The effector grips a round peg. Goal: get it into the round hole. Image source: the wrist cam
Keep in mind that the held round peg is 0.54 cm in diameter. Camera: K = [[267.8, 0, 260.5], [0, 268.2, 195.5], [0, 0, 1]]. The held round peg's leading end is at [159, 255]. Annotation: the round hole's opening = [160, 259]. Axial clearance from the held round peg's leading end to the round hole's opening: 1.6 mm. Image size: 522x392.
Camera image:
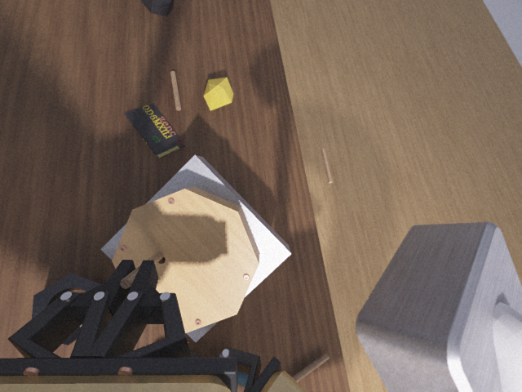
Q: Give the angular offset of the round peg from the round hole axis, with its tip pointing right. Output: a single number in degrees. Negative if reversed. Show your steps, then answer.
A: Tip at [159, 255]
30 mm back along its center line: [141, 270]
If it were straight, that would be at [138, 271]
The difference has a component of 2.3 px right
At about 1.74 px/mm, that's 2.3 / 1.74 = 1.3 mm
Its tail end leans asin(1.3 / 30) = 2° that way, so its tip points left
Answer: -2
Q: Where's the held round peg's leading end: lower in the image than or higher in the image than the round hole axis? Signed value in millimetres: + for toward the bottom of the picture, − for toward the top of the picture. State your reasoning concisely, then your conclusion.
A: Tip at [159, 255], round hole at [160, 259]
Gap along the axis ≈ 1.6 mm
Pushed straight in, it lands at [160, 254]
Its miss has a component of 5.4 px toward the top of the picture
Scale that way ≈ 1.43 px/mm
Offset = 5.4 / 1.43 = 3.8 mm
Answer: -3.8
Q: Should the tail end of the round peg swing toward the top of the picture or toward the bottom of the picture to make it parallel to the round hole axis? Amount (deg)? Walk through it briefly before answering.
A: Tip at [159, 255]
30 mm back along its center line: [141, 270]
If it were straight, that would be at [138, 271]
The difference has a component of 0.4 px toward the top of the picture
At about 1.71 px/mm, that's 0.4 / 1.71 = 0.2 mm
Its tail end leans asin(0.2 / 30) = 0° that way
Answer: 0°
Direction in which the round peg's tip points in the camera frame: [-0.02, -0.08, 1.00]
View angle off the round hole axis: 28°
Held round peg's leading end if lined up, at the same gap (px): [160, 260]
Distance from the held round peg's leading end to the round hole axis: 3.8 mm
